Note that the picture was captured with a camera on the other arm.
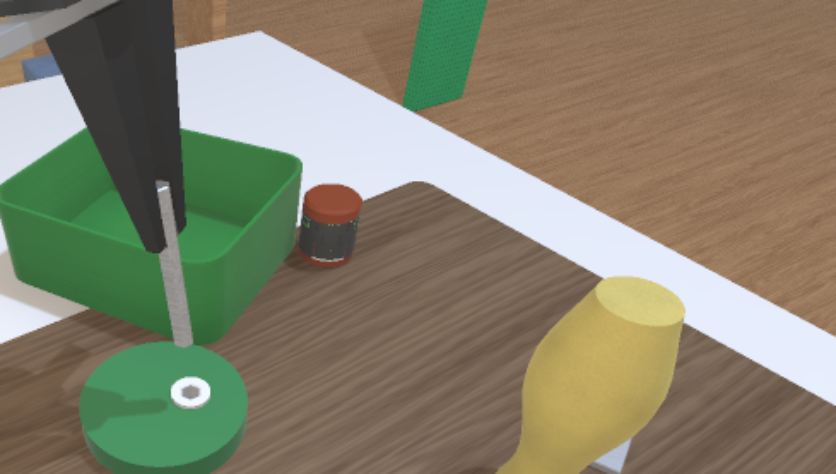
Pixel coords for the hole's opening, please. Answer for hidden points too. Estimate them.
x=190, y=391

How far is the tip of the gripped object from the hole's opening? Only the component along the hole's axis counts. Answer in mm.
36.9 mm

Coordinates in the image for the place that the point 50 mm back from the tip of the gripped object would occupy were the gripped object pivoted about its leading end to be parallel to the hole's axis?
x=180, y=254

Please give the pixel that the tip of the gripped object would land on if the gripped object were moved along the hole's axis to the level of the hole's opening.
x=186, y=395

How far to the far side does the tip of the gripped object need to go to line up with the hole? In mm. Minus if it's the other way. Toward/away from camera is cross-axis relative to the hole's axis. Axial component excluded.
2.9

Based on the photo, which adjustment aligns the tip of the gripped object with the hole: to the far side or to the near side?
far side

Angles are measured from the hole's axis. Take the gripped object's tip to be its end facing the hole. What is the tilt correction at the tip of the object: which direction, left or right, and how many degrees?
Left, 6°

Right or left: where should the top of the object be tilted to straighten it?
right

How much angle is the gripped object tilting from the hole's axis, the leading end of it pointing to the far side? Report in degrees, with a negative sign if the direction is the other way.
-4

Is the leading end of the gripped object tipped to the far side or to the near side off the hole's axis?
near side

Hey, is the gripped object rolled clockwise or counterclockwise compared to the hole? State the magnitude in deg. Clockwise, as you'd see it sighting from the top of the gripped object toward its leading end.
Can't tell exactly from this view: somewhere between 8 degrees clockwise and 21 degrees counterclockwise. I'd look again from closer, or from another side.
